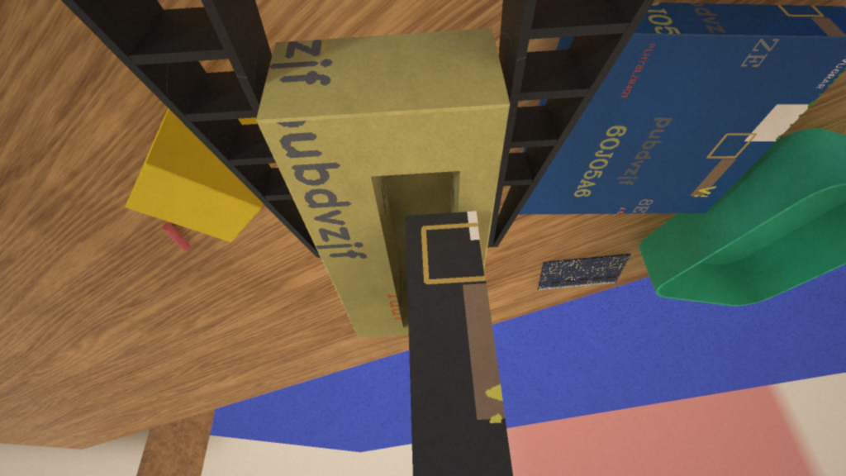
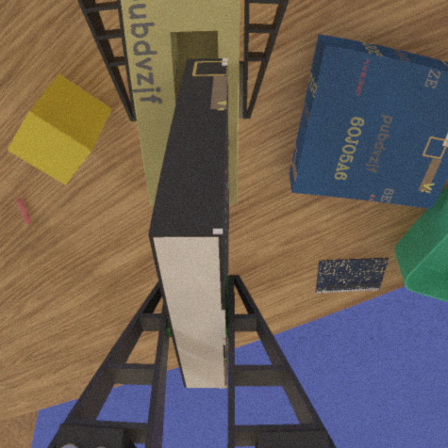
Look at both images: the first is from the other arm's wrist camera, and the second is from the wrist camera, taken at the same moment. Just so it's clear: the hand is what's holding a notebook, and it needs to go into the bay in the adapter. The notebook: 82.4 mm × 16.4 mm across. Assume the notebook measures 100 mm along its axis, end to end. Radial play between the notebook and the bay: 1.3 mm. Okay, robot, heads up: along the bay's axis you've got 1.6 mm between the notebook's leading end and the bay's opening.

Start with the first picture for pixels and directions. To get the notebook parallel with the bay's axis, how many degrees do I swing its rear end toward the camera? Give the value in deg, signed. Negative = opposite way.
1.0

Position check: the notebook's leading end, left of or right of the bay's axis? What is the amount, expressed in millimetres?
Right, 5 mm

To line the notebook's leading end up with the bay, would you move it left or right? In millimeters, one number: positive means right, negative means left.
-5
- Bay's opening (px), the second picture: (198, 120)
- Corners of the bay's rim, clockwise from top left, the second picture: (170, 32), (217, 30), (220, 193), (183, 193)
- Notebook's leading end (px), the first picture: (442, 290)
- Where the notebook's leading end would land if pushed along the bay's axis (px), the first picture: (441, 285)
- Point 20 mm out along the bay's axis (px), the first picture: (426, 336)
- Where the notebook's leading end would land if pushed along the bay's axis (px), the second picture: (210, 139)

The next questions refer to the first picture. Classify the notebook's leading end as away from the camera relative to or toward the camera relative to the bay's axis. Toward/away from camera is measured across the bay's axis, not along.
Away

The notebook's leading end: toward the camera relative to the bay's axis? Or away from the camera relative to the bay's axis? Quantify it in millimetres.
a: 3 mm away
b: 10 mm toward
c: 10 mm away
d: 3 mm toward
c
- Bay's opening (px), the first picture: (423, 271)
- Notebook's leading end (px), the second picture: (210, 141)
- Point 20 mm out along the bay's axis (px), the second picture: (194, 144)
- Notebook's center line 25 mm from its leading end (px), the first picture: (448, 371)
